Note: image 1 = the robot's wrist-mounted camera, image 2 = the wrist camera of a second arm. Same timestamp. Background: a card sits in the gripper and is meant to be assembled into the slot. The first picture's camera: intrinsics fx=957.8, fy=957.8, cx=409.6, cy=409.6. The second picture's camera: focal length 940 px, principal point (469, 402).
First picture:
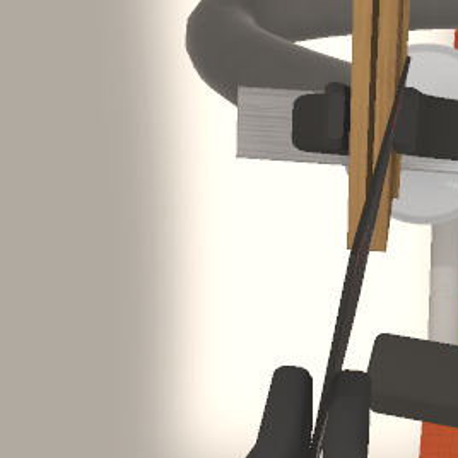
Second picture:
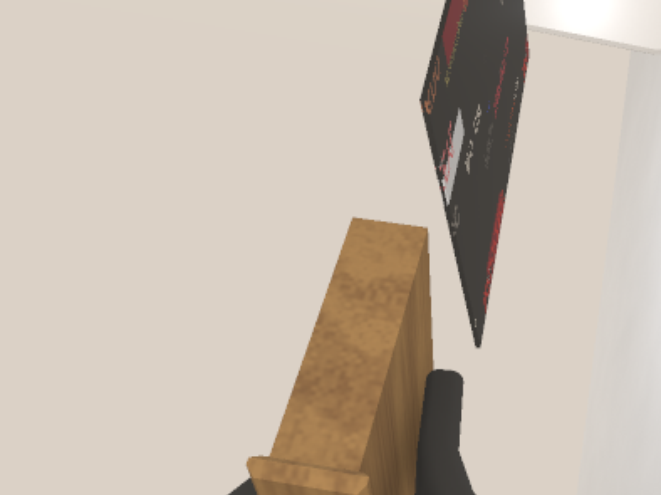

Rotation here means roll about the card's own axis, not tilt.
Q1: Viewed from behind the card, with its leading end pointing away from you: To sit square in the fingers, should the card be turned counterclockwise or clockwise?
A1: Counterclockwise

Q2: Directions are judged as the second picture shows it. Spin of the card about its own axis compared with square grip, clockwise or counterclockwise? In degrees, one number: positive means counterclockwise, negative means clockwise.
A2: +9

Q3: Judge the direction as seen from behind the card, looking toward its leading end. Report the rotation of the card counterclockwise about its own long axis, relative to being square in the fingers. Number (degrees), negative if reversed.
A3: -9
